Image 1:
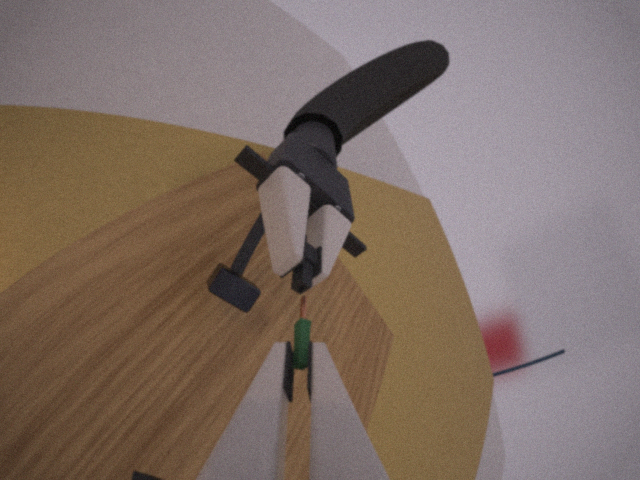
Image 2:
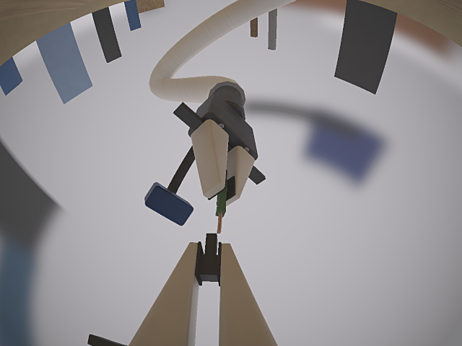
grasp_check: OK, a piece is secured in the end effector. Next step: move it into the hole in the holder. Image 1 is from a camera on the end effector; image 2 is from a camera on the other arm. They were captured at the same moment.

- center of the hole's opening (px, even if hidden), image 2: (212, 236)
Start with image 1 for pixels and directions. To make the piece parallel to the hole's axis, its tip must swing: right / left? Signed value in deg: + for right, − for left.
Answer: 1
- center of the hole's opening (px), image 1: (301, 288)
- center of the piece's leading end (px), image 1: (303, 297)
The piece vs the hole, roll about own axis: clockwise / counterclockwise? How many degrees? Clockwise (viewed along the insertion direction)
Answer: Can't tell exactly from this view: somewhere between 12° counterclockwise and 53° counterclockwise. I'd look again from closer, or from another side.
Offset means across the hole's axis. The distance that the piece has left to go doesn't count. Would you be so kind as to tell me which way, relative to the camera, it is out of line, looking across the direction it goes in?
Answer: Away from the camera
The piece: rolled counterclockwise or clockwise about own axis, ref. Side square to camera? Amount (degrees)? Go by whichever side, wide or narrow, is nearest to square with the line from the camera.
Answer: Unclear from this view: probably between 36° clockwise and 5° counterclockwise. A closer look or another angle would help.
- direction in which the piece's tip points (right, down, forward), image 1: [0.00, -0.65, 0.76]
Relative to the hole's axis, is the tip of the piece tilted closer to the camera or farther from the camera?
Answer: closer
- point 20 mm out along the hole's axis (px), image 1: (298, 325)
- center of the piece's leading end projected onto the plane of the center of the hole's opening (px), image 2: (218, 233)
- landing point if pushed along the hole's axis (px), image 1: (303, 295)
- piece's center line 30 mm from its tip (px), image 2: (222, 194)
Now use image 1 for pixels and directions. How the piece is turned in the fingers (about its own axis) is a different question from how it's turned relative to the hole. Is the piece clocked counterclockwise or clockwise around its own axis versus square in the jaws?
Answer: clockwise
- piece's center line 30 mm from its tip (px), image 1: (301, 355)
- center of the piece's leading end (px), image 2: (219, 232)
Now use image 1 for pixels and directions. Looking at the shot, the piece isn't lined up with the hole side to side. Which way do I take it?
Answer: Left
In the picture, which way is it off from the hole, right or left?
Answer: right
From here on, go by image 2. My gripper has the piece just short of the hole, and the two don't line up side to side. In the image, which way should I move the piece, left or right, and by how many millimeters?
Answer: Left, 4 mm
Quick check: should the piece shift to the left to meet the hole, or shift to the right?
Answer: It should shift to the left.
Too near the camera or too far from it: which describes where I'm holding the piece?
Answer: Too near the camera.
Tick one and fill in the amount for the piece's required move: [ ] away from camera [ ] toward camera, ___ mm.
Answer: Away from camera, 3 mm
